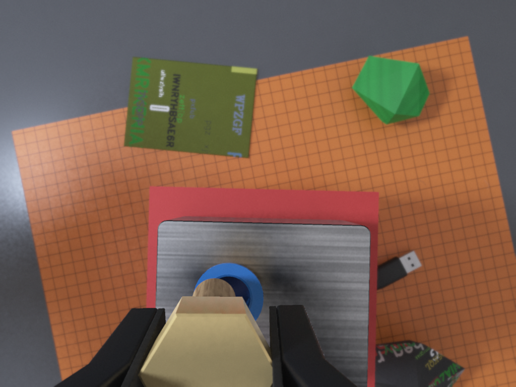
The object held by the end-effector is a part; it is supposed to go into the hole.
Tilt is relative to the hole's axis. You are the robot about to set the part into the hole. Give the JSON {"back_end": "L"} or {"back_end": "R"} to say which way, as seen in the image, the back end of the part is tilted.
{"back_end": "R"}
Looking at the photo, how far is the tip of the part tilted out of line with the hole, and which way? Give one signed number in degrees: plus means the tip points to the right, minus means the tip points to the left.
-4.7°
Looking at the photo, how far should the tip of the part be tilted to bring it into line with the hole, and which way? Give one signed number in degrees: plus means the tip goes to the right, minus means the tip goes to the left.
4.7°
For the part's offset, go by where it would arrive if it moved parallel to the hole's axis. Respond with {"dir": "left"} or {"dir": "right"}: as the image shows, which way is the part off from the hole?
{"dir": "left"}
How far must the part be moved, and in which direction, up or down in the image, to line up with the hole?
0.7 mm down
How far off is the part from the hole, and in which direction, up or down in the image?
0.7 mm up
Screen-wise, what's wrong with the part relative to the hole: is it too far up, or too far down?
It's too far up on the screen.
